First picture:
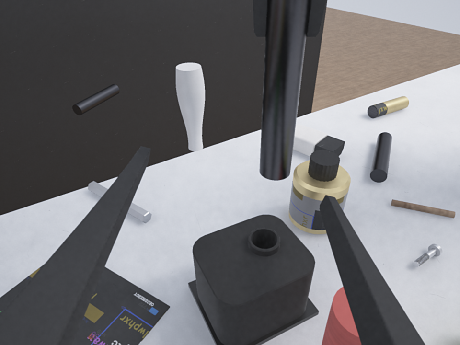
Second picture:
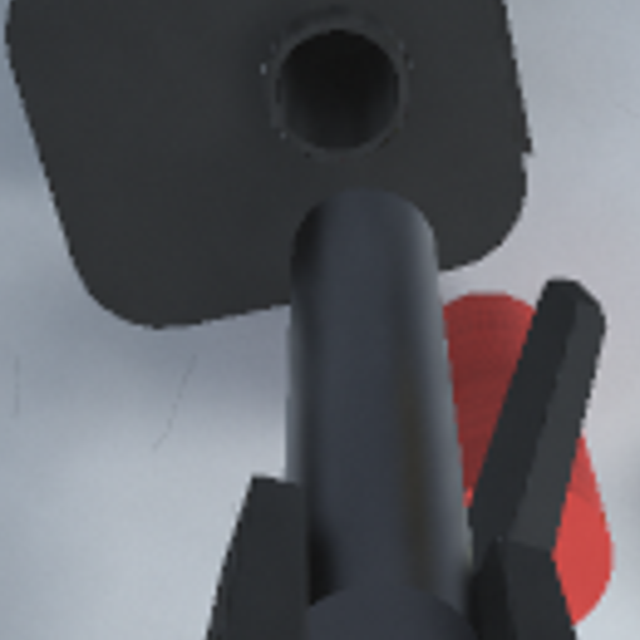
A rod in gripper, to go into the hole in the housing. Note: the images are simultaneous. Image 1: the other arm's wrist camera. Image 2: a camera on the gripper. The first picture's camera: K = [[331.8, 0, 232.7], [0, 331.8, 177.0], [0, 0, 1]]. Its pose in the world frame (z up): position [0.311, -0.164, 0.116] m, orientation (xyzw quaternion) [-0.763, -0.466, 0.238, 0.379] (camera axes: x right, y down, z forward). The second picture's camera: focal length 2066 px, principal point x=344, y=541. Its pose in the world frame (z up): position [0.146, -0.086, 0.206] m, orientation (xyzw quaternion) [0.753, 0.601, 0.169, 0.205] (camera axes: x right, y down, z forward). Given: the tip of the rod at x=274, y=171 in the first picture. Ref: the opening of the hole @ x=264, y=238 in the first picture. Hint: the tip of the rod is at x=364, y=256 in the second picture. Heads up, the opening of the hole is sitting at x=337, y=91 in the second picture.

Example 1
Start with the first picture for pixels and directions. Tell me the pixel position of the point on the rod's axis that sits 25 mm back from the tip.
x=279, y=116
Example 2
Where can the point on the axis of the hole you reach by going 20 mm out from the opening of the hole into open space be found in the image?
x=266, y=208
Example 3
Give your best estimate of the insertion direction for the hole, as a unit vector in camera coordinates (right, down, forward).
[0.01, 0.80, 0.60]
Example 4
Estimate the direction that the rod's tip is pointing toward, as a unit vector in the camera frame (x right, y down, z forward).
[0.01, 0.80, 0.60]
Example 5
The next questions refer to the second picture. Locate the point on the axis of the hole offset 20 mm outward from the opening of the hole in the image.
x=338, y=157
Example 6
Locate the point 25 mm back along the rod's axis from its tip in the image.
x=369, y=381
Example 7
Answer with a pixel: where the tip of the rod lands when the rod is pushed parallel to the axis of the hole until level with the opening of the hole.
x=357, y=102
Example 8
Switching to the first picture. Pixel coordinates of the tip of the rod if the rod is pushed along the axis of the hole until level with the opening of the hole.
x=269, y=239
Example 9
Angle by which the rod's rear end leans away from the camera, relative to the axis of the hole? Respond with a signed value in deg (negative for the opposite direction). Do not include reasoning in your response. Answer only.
0.0
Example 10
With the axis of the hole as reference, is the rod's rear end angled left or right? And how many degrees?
0.0 degrees
